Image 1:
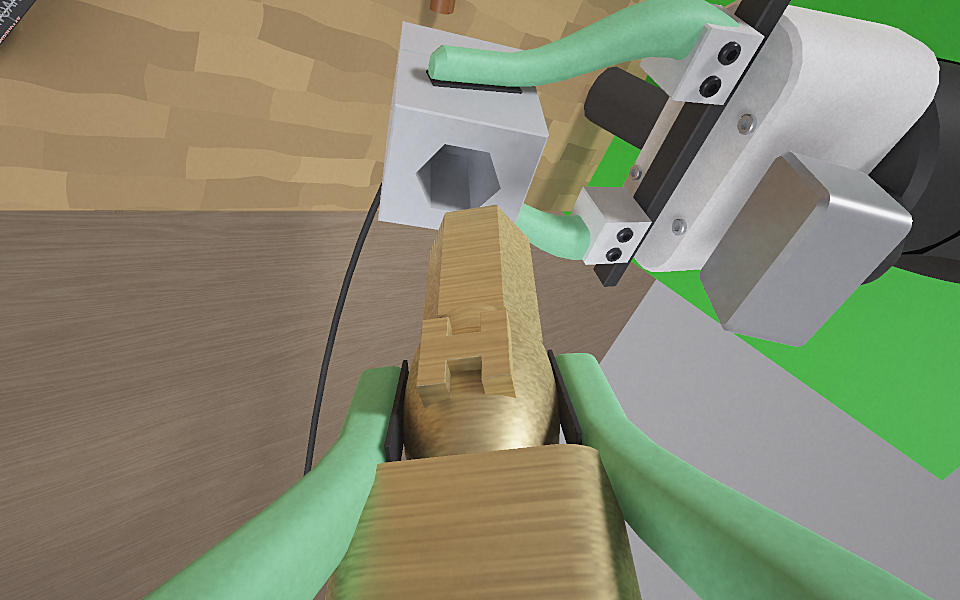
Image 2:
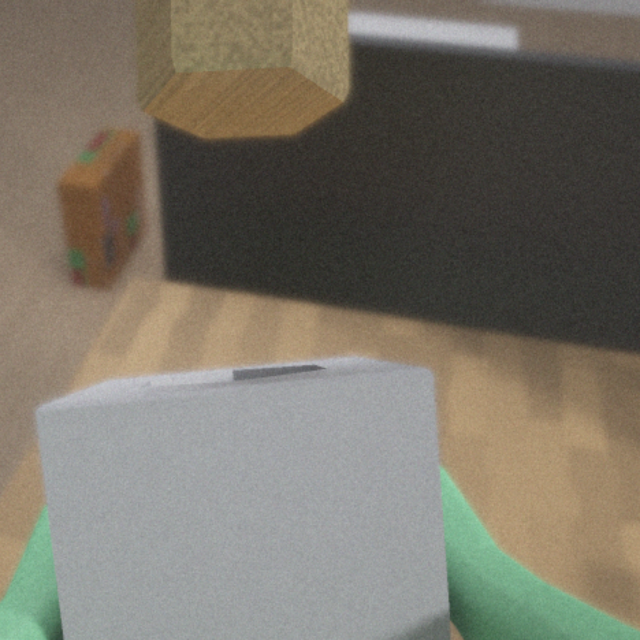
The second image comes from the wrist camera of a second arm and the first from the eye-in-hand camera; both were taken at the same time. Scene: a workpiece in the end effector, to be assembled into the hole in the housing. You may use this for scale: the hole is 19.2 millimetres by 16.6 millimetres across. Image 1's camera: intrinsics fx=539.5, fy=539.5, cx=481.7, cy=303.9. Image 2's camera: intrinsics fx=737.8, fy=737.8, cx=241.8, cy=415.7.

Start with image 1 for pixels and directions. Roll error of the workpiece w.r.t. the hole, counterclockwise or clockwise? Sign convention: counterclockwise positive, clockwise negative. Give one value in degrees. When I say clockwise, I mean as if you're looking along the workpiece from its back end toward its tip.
24
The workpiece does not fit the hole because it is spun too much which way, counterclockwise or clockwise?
counterclockwise
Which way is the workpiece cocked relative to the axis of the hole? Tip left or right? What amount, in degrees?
right, 3°
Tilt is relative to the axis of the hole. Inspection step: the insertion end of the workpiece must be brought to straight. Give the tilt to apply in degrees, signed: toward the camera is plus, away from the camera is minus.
6°
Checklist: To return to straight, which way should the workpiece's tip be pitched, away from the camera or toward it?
The tip should be pitched 6° toward the camera.
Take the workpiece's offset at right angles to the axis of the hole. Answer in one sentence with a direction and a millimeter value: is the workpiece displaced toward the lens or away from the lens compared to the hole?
It is displaced 2.2 mm toward the lens.
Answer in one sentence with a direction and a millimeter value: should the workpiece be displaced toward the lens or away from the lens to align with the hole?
It should be displaced 2.2 mm away from the lens.
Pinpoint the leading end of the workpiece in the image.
[478, 243]
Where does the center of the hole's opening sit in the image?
[458, 181]
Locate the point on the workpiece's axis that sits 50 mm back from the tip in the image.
[482, 491]
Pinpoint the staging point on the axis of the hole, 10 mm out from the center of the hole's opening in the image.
[460, 209]
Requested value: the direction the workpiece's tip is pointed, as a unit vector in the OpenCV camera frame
[-0.01, -0.67, 0.74]
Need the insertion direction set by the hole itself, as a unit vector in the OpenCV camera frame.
[-0.06, -0.74, 0.67]
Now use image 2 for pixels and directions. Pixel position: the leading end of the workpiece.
[241, 107]
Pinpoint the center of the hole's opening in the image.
[232, 375]
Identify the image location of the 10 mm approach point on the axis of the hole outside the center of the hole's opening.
[222, 267]
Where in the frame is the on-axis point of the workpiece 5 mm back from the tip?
[241, 49]
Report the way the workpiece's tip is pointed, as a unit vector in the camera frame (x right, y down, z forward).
[0.01, 1.00, 0.04]
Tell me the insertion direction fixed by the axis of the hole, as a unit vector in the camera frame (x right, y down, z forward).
[0.10, 0.99, 0.11]
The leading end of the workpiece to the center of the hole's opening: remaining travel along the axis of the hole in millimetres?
23.4 mm
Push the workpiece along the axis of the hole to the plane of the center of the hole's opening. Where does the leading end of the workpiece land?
[266, 373]
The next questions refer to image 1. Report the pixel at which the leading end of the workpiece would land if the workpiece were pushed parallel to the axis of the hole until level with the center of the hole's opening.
[472, 171]
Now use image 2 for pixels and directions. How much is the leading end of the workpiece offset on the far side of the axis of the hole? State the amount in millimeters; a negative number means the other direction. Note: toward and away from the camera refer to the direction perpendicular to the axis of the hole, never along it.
-2.3
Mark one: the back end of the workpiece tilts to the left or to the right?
right
